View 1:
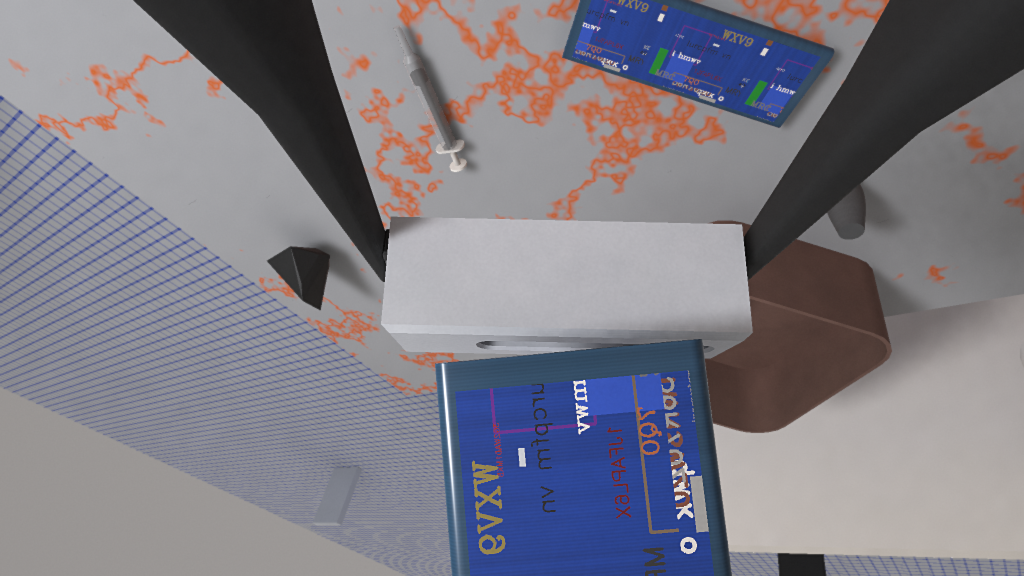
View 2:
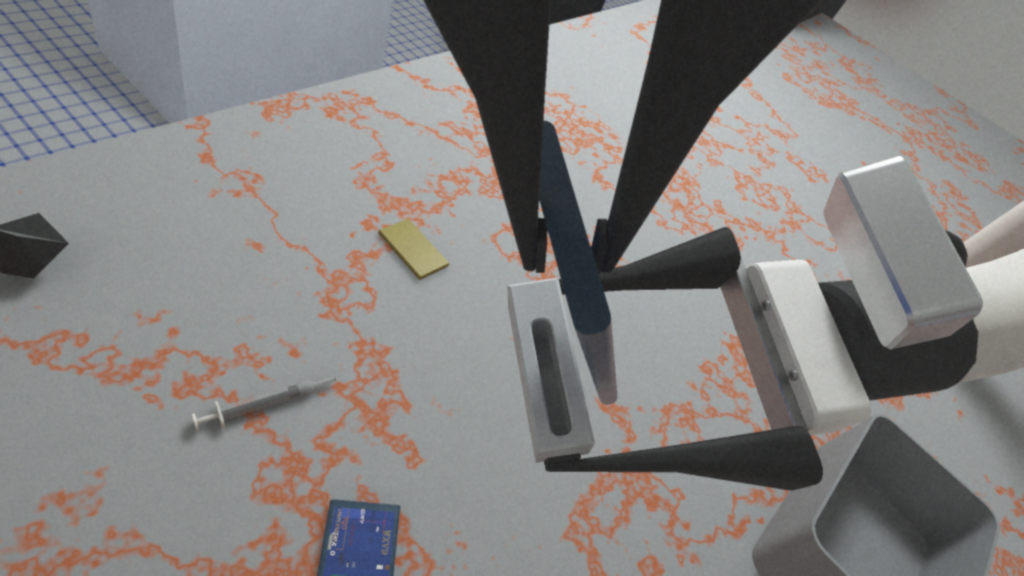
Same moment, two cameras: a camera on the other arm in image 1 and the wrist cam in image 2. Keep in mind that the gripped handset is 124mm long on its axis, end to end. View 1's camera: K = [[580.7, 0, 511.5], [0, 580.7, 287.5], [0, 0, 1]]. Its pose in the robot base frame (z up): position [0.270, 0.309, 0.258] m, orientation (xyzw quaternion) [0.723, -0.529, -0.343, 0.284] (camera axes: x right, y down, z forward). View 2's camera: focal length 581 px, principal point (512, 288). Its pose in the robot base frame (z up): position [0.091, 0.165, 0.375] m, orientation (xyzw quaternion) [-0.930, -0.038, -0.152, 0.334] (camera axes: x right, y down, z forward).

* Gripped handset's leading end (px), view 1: (567, 351)
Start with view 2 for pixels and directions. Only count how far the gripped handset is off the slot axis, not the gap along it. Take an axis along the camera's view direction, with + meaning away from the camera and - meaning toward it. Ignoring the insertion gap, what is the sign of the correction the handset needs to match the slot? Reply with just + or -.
-
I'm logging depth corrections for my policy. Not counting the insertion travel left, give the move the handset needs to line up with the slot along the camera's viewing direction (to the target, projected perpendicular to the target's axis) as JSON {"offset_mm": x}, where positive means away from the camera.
{"offset_mm": -14.7}
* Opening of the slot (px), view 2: (550, 374)
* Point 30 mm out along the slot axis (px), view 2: (555, 348)
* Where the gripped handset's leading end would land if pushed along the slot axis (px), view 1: (566, 326)
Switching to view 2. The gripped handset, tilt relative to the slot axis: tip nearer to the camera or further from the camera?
Further
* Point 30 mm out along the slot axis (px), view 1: (597, 500)
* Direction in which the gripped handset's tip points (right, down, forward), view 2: [0.18, 0.29, 0.94]
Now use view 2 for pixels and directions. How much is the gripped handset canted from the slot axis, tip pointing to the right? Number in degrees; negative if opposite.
7
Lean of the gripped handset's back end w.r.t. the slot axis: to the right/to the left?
Left
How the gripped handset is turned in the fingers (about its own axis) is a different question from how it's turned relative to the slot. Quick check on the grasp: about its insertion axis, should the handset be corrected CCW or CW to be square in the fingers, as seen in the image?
CW
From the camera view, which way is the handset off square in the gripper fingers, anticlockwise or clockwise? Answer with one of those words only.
anticlockwise
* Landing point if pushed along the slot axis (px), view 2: (592, 349)
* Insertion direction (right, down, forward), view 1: [0.02, -0.96, 0.29]
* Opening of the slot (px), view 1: (594, 347)
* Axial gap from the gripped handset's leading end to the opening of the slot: 4.4 mm
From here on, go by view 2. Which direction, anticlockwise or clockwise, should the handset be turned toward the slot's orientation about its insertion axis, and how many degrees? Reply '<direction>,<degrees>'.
clockwise,3
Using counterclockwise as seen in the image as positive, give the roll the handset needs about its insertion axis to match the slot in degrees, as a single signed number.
-3
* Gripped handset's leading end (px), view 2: (593, 346)
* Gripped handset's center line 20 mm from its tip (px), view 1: (578, 467)
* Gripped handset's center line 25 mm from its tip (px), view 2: (590, 332)
